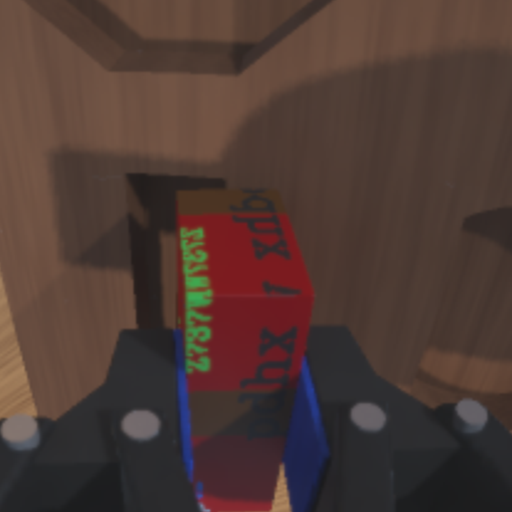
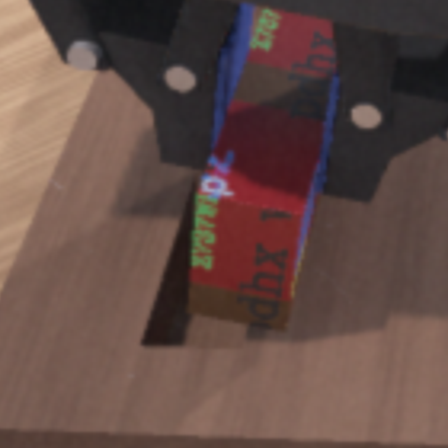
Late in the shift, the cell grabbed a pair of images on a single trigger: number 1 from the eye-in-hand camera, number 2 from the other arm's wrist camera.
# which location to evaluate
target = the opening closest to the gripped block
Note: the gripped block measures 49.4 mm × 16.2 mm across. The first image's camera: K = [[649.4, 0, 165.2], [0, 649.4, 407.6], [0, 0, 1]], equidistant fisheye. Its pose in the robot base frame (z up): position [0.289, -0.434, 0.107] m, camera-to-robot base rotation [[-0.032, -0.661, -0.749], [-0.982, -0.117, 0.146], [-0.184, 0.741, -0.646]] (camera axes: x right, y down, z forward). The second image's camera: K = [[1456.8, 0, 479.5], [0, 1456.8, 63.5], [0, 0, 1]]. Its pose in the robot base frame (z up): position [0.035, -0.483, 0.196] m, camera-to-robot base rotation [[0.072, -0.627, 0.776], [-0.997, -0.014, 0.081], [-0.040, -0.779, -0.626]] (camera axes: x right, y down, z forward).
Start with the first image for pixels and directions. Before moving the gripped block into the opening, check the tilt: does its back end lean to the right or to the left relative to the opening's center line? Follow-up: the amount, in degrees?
12 deg right
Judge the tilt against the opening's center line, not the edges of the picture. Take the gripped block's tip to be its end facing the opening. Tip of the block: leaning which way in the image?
Left
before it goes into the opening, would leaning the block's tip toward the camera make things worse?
no
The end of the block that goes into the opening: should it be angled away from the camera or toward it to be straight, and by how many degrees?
Toward the camera, 3°
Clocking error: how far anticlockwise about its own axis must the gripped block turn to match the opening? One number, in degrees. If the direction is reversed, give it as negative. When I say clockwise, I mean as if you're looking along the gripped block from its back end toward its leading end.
1
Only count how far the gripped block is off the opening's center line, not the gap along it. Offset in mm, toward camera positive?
2.4 mm
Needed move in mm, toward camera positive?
-2.4 mm
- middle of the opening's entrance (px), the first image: [178, 293]
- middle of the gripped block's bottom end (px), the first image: [220, 309]
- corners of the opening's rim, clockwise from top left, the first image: [124, 172], [226, 178], [219, 389], [141, 380]
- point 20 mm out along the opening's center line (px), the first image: [157, 367]
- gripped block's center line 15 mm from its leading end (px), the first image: [229, 367]
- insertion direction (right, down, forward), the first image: [0.18, -0.74, 0.65]
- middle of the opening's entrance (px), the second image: [222, 237]
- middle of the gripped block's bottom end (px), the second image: [268, 216]
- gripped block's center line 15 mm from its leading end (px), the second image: [276, 155]
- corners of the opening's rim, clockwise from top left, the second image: [206, 141], [294, 143], [241, 349], [139, 346]
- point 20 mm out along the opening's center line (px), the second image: [204, 153]
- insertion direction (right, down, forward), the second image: [0.04, 0.78, 0.63]
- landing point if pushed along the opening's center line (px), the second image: [271, 234]
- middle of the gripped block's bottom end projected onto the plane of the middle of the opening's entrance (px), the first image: [223, 294]
